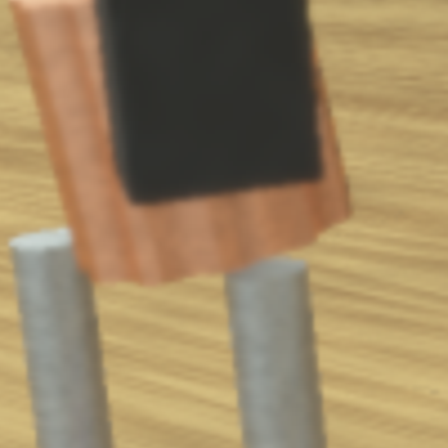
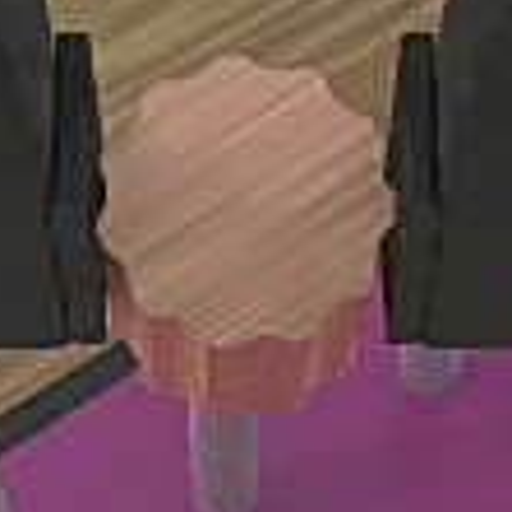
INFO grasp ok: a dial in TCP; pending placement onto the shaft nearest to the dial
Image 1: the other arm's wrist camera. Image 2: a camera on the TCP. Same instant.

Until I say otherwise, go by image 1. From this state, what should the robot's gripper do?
Tilt the dial's rear end 7 deg to the right and 2 deg away from the viewer, pivoting on its leading end. Move the dial 3 mm to the right and 2 mm away from the viewer. Then push it straight on.
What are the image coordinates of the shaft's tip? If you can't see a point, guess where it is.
(265, 268)
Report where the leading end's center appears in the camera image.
(217, 236)
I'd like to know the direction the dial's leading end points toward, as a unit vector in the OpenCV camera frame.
[0.23, 0.94, 0.27]
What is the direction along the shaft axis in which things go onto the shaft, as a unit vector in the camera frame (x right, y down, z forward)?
[0.11, 0.97, 0.23]
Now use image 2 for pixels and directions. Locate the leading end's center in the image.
(239, 291)
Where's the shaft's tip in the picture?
(218, 268)
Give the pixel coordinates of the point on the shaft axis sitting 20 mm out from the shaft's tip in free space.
(214, 111)
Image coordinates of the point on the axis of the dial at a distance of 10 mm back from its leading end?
(243, 239)
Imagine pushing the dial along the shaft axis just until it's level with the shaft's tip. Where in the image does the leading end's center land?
(239, 309)
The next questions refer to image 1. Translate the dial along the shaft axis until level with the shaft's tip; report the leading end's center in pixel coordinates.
(222, 280)
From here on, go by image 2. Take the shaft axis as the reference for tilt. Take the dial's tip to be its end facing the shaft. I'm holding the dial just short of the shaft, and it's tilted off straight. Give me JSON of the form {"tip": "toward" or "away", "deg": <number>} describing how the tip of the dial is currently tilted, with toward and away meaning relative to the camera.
{"tip": "away", "deg": 7}
